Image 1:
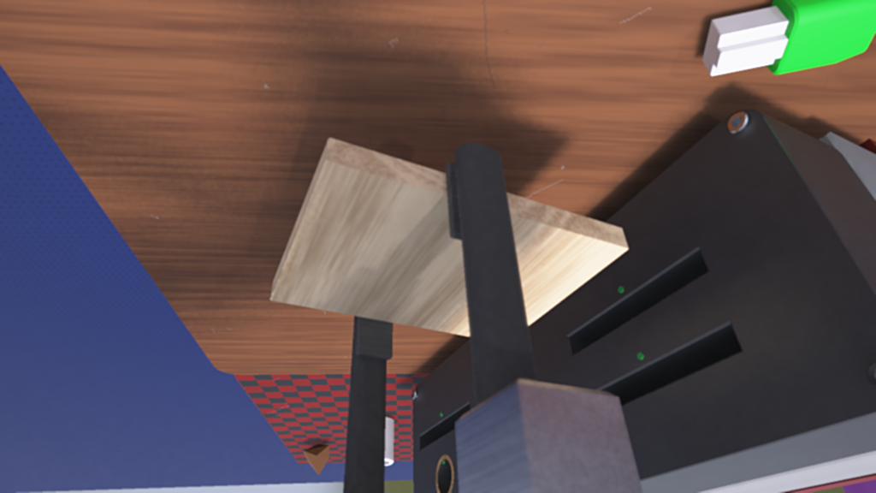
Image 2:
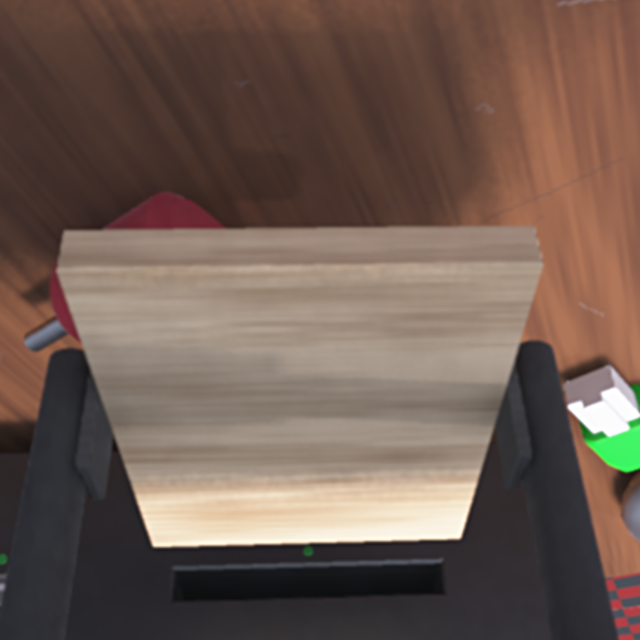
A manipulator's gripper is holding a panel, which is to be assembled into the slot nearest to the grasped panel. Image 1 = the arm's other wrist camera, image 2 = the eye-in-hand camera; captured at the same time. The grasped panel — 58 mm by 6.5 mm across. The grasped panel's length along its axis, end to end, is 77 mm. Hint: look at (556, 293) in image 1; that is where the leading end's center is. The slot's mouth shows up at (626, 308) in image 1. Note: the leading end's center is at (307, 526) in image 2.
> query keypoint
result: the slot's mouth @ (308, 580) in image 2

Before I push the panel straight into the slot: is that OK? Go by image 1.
Yes. It's lined up and straight, so push it straight in.
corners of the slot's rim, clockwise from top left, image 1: (567, 336), (697, 249), (707, 270), (571, 355)
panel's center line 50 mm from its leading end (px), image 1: (398, 256)
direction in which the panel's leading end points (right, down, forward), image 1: [0.90, 0.23, 0.37]
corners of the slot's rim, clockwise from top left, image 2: (174, 569), (441, 561), (444, 592), (171, 600)
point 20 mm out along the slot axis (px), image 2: (308, 541)
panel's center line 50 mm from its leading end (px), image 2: (304, 374)
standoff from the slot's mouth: 27 mm
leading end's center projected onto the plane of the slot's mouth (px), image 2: (308, 581)
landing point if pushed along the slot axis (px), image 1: (627, 309)
